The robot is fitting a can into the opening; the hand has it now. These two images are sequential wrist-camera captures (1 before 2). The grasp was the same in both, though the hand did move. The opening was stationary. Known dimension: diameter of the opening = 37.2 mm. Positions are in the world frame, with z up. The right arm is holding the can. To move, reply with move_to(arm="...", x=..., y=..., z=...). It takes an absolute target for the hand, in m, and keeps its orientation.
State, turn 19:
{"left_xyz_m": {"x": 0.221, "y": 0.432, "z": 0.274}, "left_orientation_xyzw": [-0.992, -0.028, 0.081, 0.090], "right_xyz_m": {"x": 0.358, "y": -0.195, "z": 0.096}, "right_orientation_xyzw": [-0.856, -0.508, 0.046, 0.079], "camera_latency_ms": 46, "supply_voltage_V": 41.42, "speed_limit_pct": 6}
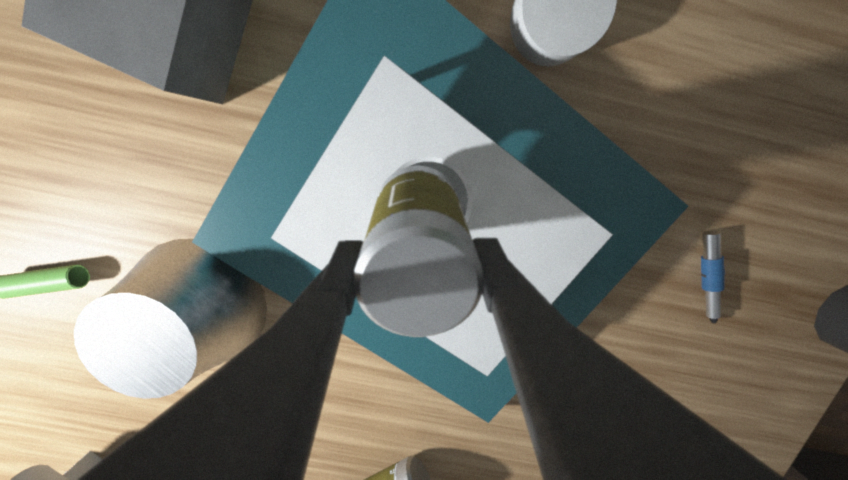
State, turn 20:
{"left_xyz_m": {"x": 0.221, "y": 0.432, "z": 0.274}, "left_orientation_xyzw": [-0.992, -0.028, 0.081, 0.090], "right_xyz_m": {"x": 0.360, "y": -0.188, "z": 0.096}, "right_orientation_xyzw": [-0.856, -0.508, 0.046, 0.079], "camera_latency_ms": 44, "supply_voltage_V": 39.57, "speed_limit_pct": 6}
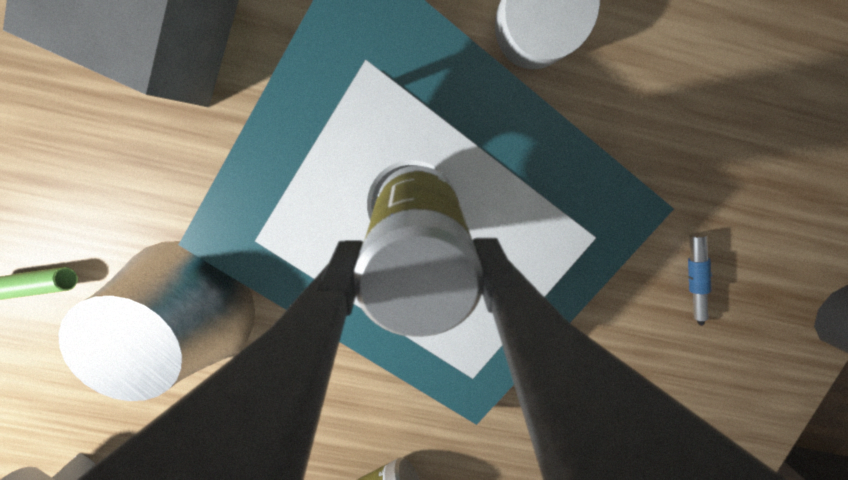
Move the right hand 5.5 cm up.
move_to(arm="right", x=0.360, y=-0.188, z=0.151)
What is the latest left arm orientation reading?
[-0.992, -0.028, 0.081, 0.090]
